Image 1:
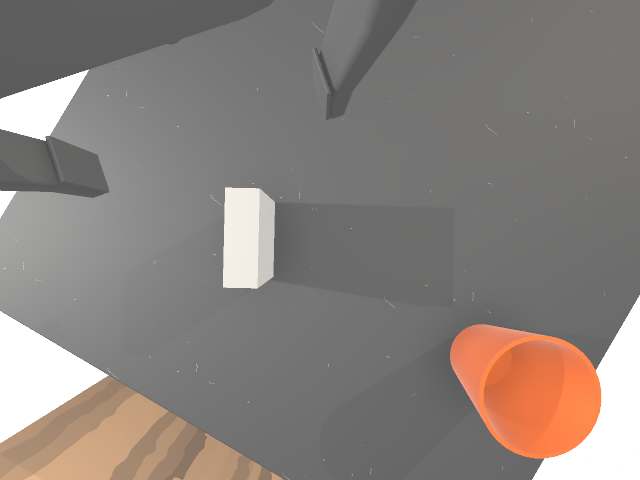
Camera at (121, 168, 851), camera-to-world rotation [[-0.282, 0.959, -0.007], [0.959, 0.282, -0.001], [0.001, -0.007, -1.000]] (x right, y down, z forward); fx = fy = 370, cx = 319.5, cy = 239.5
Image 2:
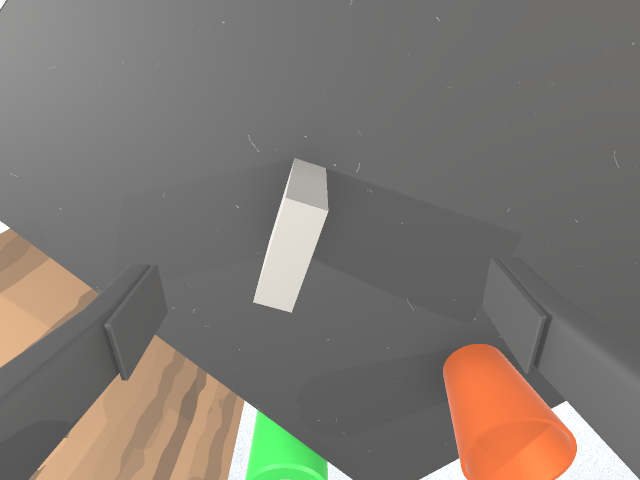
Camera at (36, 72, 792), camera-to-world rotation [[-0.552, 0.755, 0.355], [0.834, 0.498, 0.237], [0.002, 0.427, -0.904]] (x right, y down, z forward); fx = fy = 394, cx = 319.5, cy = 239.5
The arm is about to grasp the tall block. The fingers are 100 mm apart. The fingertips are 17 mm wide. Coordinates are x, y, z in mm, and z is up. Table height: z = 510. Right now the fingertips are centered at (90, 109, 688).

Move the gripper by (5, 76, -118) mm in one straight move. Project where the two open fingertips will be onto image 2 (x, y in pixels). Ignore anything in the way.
(338, 249) and (497, 246)

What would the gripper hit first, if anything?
The tall block
